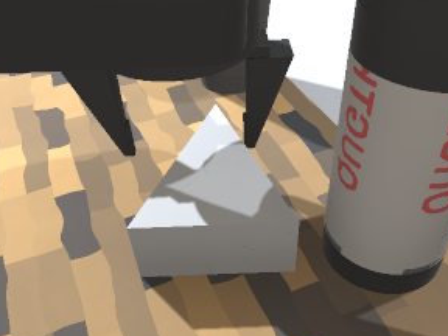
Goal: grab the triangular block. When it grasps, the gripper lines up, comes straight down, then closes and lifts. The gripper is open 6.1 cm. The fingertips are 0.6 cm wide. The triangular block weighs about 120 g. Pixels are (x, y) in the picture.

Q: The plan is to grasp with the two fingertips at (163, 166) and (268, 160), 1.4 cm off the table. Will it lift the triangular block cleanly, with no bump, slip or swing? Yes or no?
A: Yes
